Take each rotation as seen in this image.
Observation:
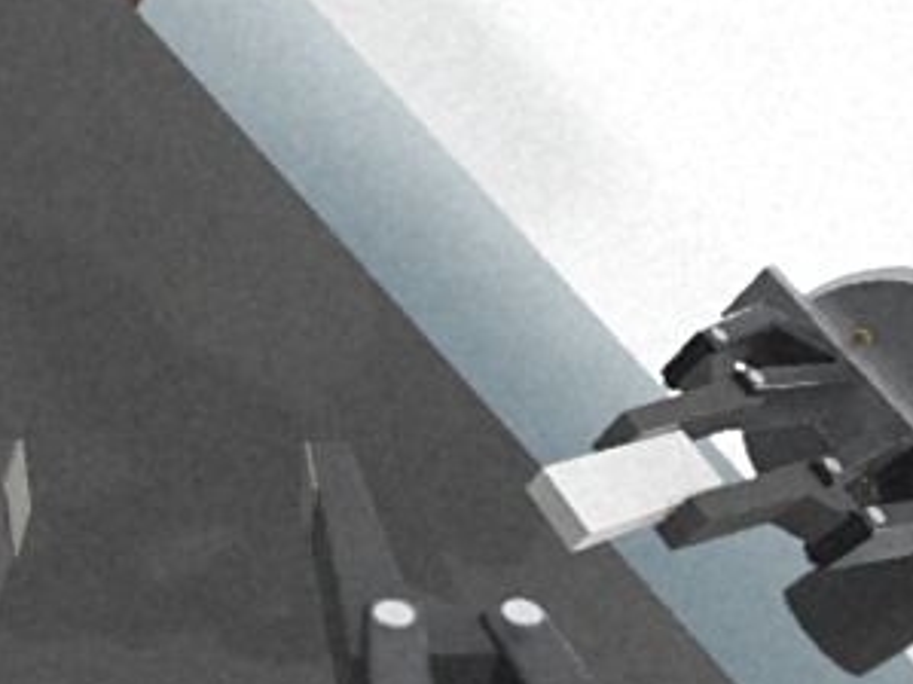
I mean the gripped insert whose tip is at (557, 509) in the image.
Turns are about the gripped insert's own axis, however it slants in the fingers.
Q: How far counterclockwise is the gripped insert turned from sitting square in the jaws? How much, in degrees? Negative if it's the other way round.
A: 0

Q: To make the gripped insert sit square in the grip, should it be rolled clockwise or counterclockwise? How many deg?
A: 0°
